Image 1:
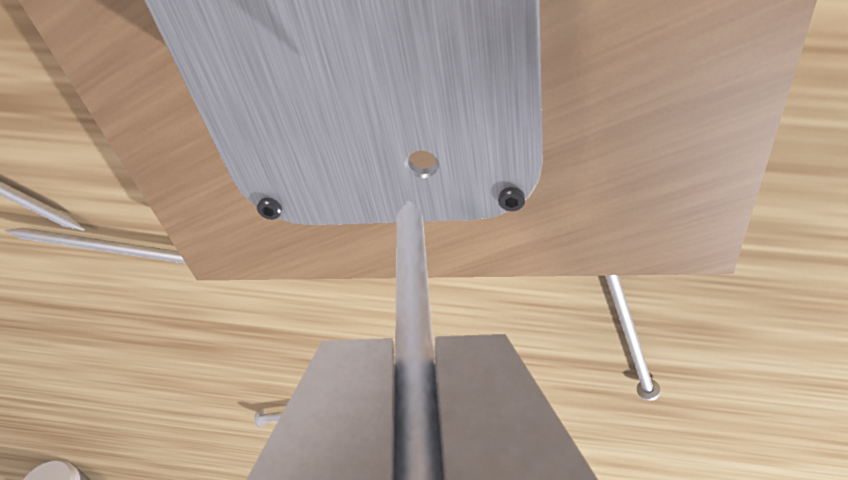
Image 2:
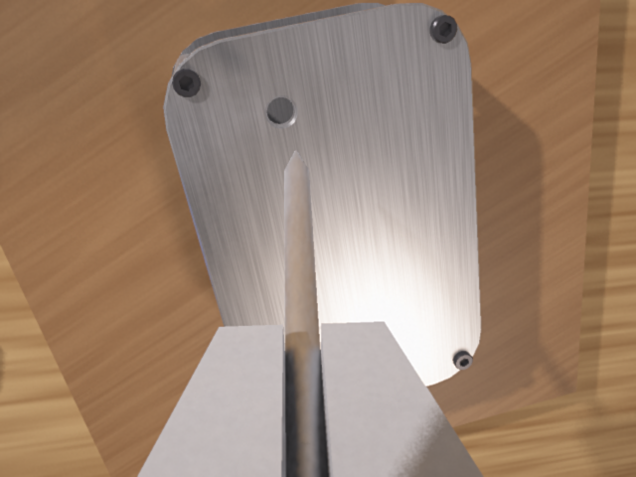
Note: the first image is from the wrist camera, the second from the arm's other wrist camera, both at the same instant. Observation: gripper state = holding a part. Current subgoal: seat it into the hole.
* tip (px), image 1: (409, 202)
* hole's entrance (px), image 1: (421, 164)
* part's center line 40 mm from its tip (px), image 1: (415, 378)
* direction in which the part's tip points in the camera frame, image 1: [-0.03, -0.46, 0.89]
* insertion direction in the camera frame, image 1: [0.13, -0.71, 0.69]
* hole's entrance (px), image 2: (281, 112)
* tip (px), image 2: (296, 152)
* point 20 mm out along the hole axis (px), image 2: (301, 137)
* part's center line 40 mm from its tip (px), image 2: (303, 367)
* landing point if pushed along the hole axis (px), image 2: (282, 132)
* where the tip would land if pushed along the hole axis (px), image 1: (421, 146)
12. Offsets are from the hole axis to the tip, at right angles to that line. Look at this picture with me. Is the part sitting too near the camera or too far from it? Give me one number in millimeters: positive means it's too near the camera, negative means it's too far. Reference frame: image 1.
+3.6 mm
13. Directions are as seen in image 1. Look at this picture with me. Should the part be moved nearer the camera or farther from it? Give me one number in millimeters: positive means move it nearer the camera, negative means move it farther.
-3.6 mm
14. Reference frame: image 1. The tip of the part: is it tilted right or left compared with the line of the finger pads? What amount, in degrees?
0°
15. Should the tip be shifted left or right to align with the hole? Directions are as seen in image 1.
right
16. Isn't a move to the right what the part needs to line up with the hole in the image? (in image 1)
Yes
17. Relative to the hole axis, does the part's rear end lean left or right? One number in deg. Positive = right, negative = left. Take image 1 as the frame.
6
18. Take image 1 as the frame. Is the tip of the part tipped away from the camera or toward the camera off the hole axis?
away
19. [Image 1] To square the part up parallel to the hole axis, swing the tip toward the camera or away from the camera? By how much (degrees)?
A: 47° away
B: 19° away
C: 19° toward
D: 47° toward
C
